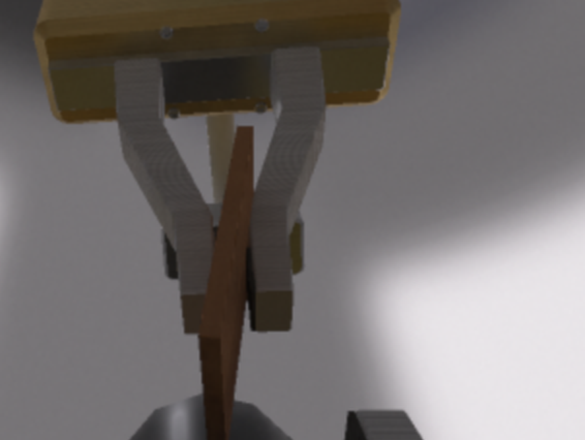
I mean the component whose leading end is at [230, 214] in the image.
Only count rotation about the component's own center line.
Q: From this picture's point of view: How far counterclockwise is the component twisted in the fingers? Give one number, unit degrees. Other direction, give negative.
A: -10.6

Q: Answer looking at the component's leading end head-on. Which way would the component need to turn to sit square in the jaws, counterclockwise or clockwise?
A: Counterclockwise

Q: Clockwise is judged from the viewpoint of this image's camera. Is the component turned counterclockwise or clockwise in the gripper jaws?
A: Clockwise

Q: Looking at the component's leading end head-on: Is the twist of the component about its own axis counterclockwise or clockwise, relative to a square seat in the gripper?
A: Clockwise
